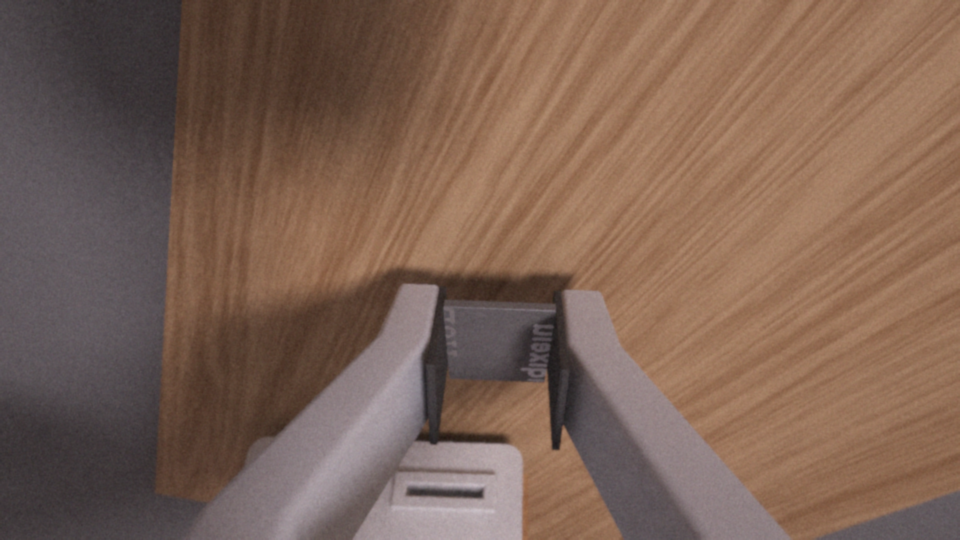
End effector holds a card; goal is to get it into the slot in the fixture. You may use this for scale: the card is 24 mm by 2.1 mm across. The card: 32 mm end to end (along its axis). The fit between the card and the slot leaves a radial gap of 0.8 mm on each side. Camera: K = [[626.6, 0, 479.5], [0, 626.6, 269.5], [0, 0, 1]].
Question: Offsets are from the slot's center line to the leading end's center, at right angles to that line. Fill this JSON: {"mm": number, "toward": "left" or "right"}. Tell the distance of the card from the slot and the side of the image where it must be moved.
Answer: {"mm": 19, "toward": "left"}

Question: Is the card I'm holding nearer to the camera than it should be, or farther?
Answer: It's farther than it should be.

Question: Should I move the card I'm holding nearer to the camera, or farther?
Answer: I should move it nearer.

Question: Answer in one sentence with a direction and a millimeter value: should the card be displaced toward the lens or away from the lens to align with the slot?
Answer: It should be displaced 2 mm toward the lens.

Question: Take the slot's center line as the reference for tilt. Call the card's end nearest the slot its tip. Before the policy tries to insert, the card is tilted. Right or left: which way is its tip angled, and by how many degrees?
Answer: Left, 2 degrees

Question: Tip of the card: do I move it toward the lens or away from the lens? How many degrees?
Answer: Toward the lens, 2°

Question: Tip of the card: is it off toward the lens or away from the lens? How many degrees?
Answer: Away from the lens, 2°

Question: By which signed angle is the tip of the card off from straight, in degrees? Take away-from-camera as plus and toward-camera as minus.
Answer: +2°
